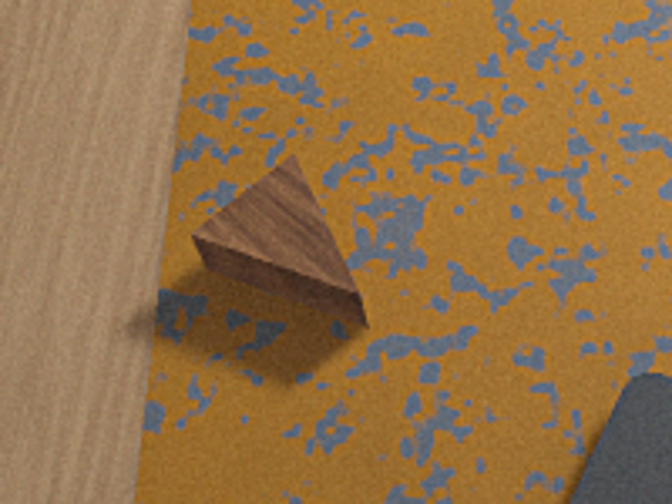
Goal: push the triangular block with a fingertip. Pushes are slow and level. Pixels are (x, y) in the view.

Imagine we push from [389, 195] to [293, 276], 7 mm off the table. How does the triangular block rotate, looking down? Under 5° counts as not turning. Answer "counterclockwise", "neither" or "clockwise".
clockwise
